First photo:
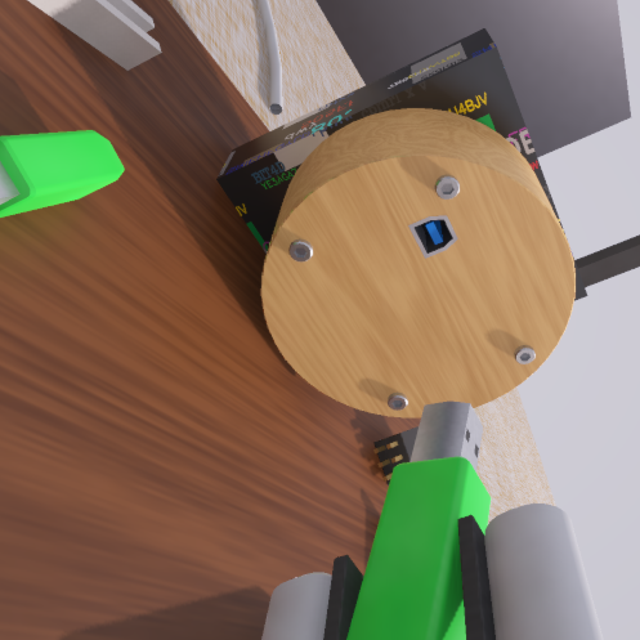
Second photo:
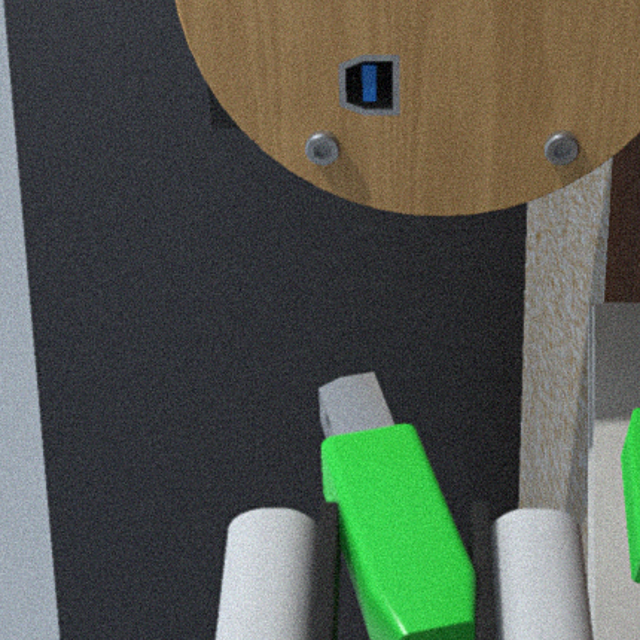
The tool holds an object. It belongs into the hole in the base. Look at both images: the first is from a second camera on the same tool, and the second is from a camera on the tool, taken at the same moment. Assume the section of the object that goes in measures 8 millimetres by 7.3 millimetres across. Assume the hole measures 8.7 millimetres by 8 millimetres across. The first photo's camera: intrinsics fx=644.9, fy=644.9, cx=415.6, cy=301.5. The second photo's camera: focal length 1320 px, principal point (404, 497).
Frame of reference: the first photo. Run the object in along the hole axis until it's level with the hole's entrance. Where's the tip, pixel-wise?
(429, 210)

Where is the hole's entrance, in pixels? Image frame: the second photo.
(369, 85)

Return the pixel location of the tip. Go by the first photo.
(455, 417)

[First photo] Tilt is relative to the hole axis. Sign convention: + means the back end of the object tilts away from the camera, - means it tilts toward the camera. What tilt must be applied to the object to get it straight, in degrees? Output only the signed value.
-4

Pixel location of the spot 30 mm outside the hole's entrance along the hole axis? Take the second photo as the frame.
(365, 177)

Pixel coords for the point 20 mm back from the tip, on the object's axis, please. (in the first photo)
(432, 530)

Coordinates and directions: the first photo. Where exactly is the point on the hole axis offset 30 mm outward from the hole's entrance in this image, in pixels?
(442, 298)

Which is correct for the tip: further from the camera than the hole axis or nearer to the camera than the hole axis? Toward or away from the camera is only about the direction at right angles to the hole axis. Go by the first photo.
nearer

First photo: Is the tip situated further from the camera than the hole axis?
no

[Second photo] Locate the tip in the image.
(346, 399)

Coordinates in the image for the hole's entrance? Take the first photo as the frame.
(434, 234)

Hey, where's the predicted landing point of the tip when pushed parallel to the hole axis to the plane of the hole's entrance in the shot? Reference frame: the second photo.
(360, 122)

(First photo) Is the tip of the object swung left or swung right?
It's swung right.

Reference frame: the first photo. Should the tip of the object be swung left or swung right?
It should be swung left.

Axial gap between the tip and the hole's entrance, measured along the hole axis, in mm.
74.7 mm
